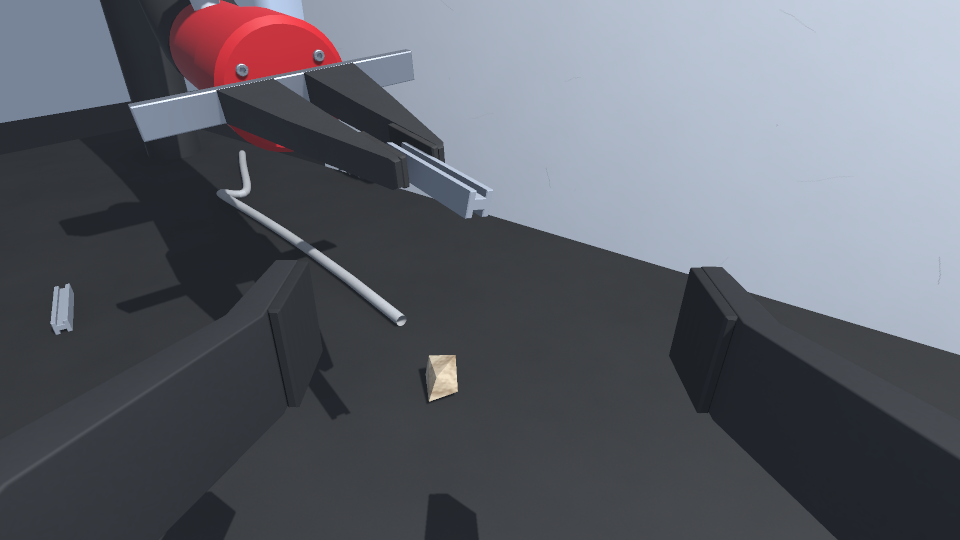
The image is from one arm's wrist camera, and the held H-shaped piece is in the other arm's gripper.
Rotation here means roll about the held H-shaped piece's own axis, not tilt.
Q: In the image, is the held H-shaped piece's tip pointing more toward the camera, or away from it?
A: Toward

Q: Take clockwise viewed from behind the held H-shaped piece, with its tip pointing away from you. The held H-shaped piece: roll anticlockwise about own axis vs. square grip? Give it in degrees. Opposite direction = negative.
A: +15

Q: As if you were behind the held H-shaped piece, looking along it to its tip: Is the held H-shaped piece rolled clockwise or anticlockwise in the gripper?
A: Anticlockwise
